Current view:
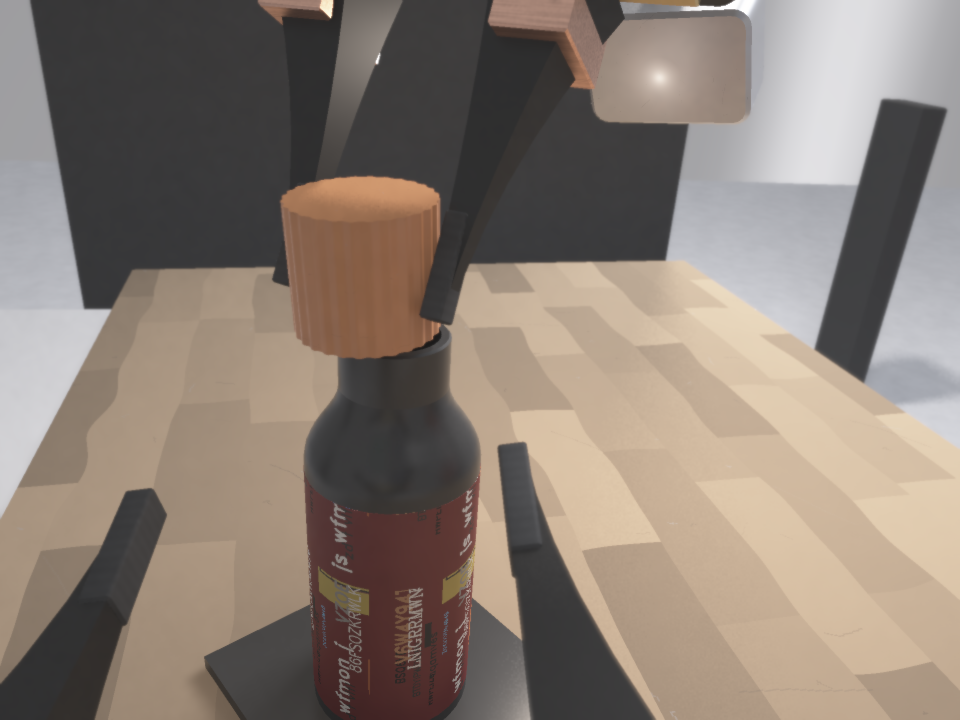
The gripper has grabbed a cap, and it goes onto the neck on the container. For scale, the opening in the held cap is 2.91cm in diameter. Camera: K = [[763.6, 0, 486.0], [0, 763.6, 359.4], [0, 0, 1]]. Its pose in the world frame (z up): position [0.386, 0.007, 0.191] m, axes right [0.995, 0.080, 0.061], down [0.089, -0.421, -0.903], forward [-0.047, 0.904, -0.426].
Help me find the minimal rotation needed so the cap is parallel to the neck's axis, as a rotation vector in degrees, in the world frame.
[-3, 2, 0]
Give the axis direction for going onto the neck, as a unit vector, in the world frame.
[0.00, 0.00, -1.00]
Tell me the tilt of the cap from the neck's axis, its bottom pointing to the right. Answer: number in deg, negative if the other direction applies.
2
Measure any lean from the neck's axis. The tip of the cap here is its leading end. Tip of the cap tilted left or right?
Right
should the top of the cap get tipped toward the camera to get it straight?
no
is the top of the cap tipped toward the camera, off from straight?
yes
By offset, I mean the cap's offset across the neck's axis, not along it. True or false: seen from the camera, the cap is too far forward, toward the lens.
True
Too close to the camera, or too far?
Too close.
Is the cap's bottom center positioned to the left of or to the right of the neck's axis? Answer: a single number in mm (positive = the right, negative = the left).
-6.3
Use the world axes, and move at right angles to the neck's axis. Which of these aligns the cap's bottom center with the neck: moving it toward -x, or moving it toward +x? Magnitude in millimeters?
5.6 mm +x
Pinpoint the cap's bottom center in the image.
x=368, y=324
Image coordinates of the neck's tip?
x=394, y=332
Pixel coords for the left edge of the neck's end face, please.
x=339, y=332
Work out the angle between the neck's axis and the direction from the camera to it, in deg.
67
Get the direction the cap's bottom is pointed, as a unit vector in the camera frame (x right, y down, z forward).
[-0.02, 0.88, 0.48]
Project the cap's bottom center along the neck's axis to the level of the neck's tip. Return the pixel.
x=368, y=337
